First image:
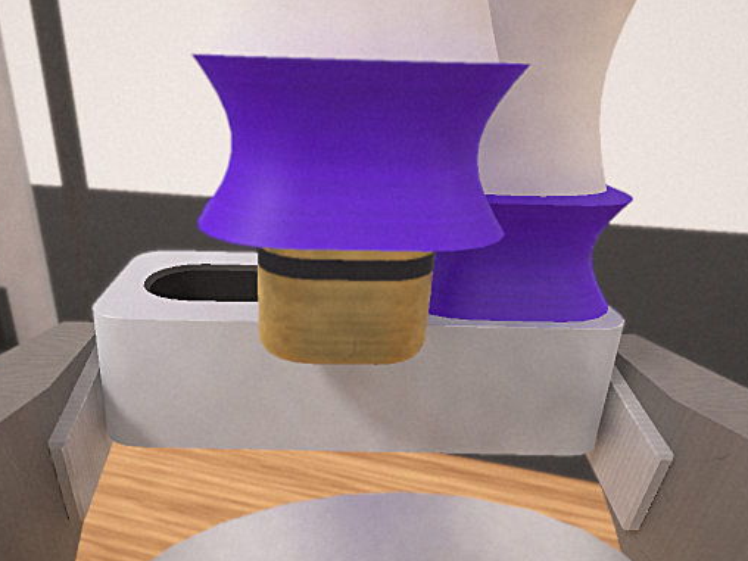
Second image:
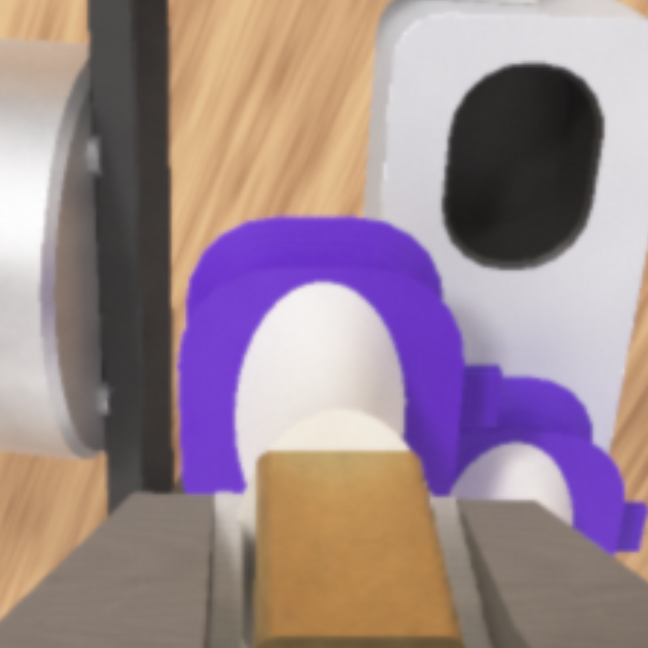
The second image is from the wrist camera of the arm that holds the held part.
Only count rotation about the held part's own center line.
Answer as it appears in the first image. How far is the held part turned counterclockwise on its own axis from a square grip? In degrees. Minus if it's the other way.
2
